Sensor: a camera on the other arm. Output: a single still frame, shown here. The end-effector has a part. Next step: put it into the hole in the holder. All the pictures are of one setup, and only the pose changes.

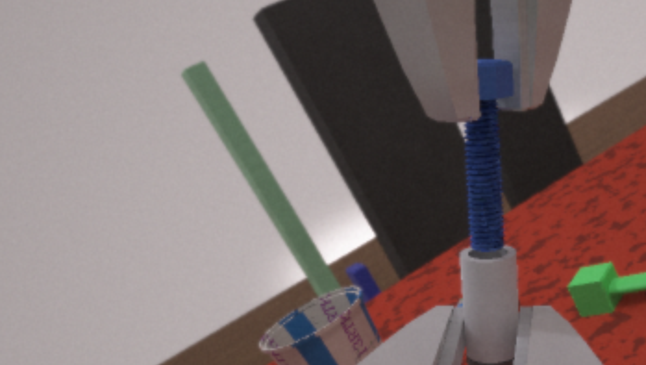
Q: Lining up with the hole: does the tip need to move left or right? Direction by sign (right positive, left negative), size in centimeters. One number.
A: 0.0

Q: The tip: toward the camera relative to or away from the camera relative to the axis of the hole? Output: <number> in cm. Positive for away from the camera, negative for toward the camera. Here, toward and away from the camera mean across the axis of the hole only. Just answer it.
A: 0.0

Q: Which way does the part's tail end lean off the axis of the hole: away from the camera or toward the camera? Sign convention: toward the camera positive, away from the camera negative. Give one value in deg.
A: 0

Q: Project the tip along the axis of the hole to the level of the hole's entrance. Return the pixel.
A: (488, 252)

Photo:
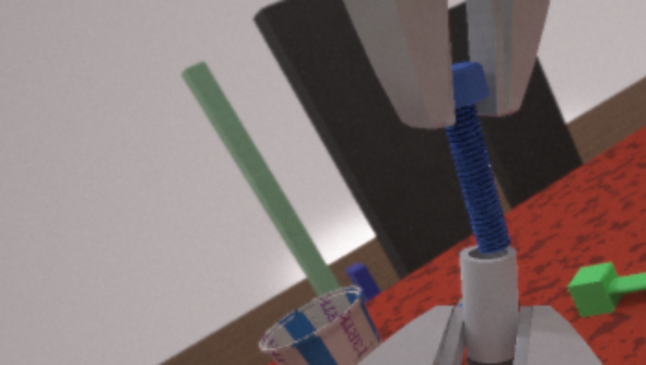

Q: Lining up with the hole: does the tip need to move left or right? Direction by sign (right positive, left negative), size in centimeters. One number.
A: -0.1

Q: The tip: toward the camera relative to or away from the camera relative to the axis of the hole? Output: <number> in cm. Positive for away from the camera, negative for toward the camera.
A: 0.1

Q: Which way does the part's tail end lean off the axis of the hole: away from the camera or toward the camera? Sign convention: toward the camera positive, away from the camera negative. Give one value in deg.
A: 2

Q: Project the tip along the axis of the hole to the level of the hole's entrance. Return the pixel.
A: (495, 250)

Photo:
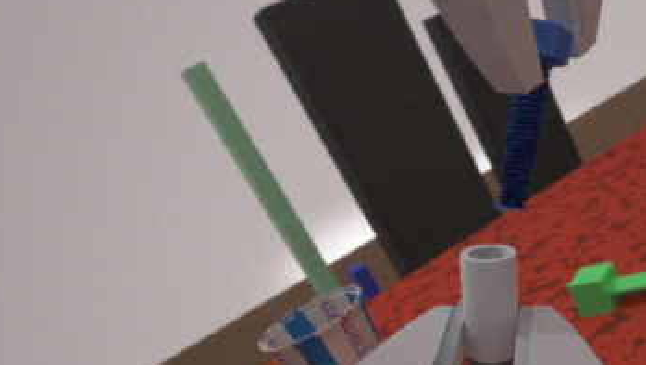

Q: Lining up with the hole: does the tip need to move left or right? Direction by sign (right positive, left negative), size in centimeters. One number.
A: -0.4

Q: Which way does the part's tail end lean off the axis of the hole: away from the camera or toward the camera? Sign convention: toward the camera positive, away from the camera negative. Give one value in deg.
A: -14

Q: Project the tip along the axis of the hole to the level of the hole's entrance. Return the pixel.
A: (512, 252)

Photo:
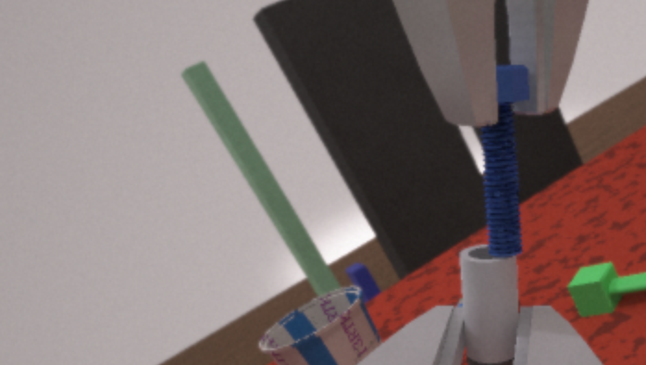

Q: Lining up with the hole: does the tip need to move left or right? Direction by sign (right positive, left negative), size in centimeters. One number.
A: -0.3

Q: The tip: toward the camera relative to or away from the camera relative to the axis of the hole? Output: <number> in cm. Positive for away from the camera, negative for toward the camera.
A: -0.1

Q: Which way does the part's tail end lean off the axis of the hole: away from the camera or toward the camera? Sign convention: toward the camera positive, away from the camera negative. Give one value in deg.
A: -4

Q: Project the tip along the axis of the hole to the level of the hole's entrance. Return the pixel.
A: (505, 254)

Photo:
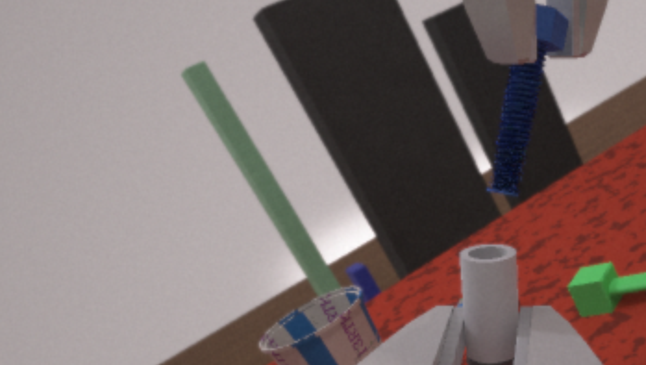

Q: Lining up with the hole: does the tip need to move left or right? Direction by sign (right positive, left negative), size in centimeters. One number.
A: -0.3

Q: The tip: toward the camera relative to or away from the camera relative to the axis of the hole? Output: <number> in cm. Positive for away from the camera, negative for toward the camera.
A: 0.1

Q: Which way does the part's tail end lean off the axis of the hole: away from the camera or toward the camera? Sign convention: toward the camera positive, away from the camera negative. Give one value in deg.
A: -13

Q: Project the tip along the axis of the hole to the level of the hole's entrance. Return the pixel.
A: (505, 250)

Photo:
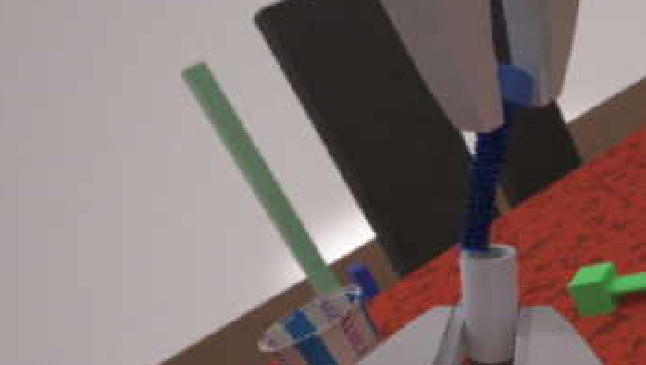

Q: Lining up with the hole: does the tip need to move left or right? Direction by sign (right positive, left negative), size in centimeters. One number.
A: 0.2

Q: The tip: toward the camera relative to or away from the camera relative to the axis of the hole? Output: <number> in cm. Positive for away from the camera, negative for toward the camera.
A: -0.2

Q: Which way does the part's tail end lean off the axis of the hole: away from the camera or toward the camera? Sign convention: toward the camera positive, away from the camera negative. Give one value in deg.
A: -15

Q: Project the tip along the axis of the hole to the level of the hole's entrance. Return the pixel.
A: (473, 257)
